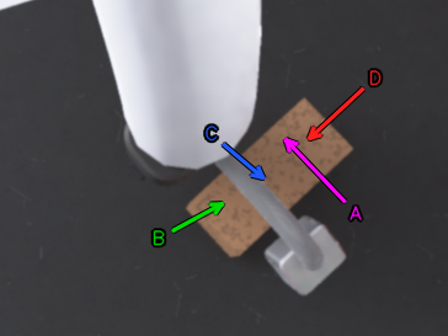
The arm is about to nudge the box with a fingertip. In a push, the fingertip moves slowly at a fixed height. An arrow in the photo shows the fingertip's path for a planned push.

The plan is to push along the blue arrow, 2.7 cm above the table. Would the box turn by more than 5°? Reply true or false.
false
